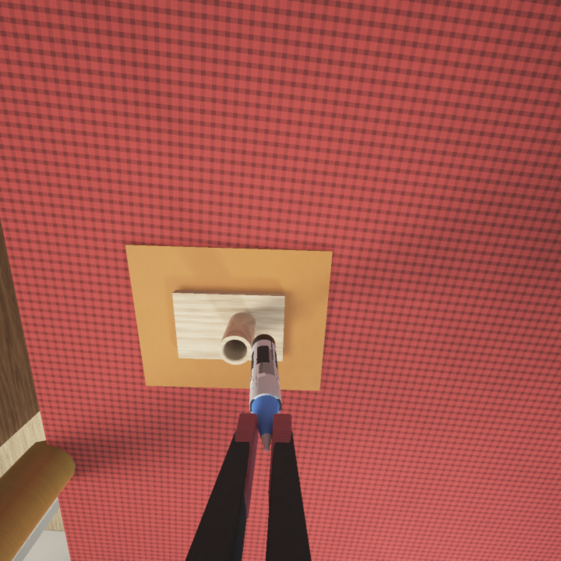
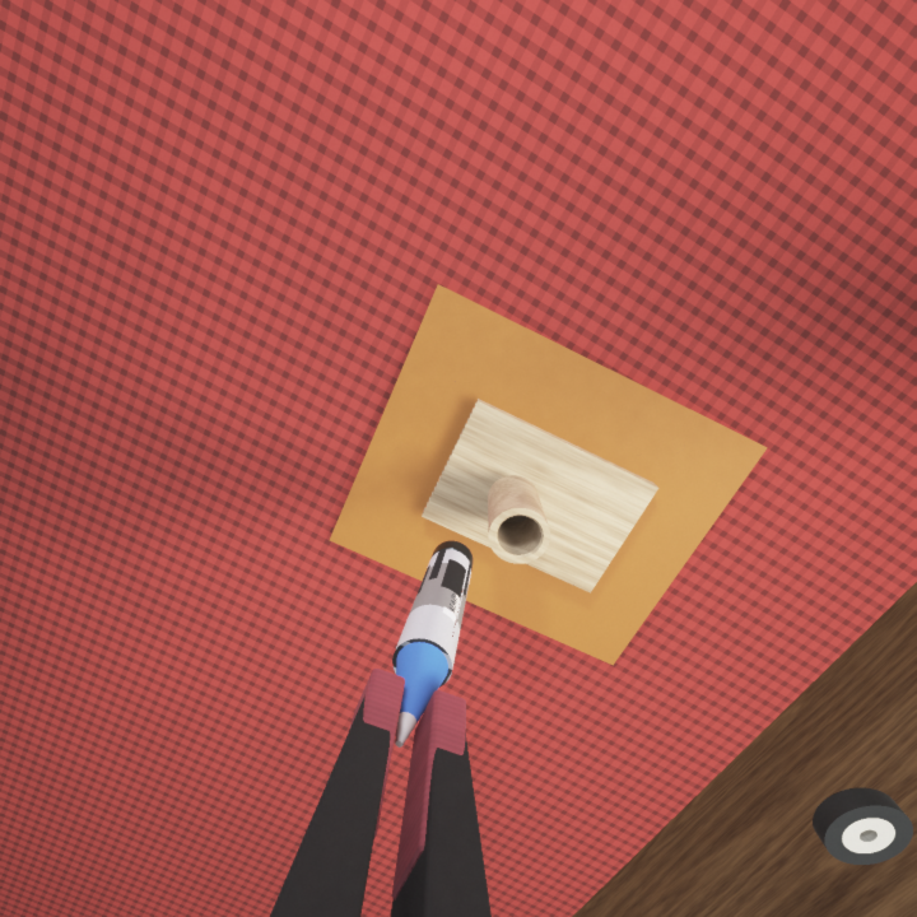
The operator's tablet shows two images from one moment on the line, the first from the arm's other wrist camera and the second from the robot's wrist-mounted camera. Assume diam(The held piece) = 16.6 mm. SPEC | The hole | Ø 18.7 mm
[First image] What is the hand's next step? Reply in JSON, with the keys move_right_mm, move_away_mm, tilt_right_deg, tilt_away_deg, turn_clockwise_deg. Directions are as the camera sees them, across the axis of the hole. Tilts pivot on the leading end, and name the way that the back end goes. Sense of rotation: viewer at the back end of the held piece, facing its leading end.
{"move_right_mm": -20.0, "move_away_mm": 19.1, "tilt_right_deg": -4, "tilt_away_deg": 1, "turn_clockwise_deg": 0}
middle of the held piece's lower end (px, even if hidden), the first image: (263, 343)
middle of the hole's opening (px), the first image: (235, 350)
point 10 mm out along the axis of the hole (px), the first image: (233, 357)
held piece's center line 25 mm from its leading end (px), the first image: (264, 364)
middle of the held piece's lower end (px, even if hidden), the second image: (452, 558)
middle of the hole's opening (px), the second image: (519, 536)
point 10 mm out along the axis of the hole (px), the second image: (521, 547)
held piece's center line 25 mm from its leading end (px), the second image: (443, 592)
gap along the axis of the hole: 1.35 cm
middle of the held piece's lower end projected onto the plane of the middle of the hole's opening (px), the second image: (455, 542)
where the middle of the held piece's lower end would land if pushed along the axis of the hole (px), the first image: (264, 334)
